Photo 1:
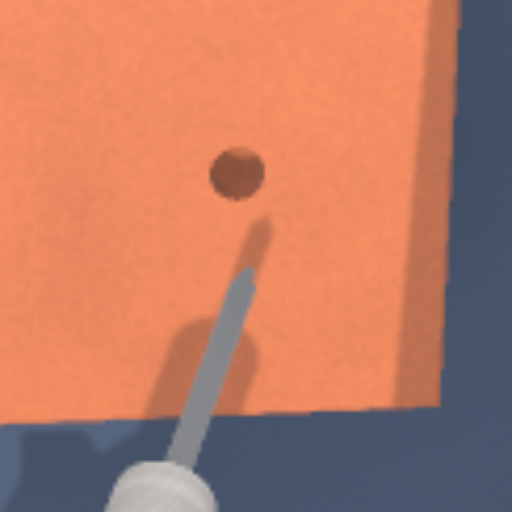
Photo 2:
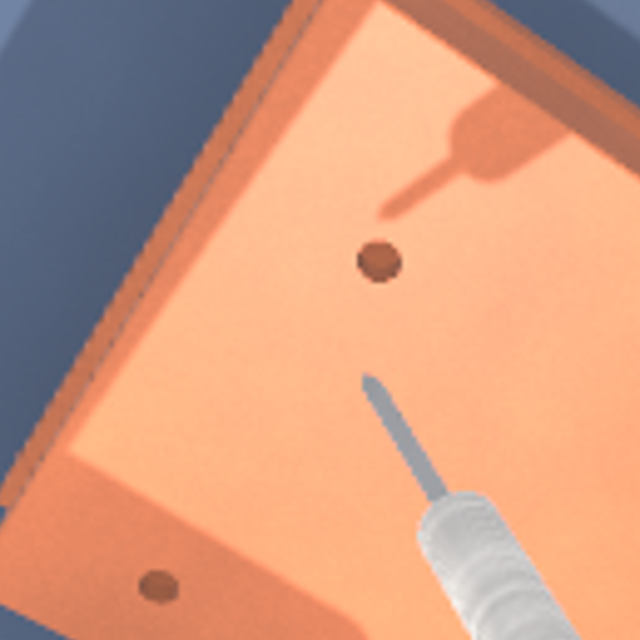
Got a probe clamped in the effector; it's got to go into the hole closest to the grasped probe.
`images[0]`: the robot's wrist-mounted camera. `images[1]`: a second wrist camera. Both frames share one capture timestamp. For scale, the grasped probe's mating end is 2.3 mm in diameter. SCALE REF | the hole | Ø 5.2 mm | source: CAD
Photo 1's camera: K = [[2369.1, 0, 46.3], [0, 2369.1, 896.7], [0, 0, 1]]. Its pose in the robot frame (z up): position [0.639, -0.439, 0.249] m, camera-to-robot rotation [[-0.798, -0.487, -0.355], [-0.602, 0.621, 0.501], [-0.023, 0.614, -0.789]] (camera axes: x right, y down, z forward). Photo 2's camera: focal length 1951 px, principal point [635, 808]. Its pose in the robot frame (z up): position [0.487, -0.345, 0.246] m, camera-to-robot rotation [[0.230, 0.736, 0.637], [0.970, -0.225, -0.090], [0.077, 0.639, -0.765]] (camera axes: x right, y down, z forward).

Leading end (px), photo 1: [250, 266]
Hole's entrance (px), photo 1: [237, 173]
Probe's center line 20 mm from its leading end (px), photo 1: [200, 404]
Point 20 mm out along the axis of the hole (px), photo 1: [246, 258]
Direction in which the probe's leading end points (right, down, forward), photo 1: [0.26, -0.73, 0.64]
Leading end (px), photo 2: [364, 374]
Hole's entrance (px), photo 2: [379, 261]
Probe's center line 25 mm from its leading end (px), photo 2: [434, 488]
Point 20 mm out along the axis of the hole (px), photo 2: [375, 340]
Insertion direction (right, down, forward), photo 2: [-0.08, -0.64, 0.77]
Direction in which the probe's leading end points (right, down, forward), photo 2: [-0.37, -0.60, 0.71]
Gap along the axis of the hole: 25.5 mm
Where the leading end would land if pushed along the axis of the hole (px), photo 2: [371, 271]
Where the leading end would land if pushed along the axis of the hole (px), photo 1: [238, 157]

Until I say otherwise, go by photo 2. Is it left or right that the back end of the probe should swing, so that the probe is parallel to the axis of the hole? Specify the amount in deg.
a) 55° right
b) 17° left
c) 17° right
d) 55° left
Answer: b

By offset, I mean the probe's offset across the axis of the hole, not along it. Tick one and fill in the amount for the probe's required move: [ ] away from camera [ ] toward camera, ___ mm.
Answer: Toward camera, 1.3 mm

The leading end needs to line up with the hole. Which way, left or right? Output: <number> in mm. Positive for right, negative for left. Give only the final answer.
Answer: 0.9

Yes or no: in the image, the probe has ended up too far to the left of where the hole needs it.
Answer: Yes

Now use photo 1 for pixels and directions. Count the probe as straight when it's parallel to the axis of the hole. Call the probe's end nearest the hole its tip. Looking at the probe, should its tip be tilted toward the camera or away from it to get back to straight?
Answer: away

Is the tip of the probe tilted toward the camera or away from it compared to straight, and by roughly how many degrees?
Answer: Toward the camera, 9°
